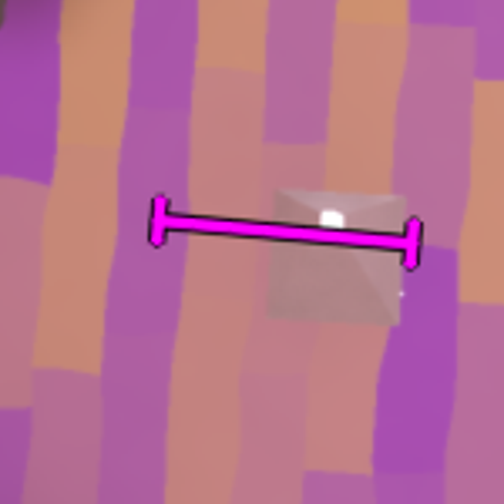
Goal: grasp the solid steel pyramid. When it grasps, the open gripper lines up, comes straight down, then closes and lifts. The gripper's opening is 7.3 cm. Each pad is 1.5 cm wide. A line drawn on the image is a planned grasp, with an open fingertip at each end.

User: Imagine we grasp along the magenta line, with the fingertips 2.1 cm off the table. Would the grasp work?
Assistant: Yes
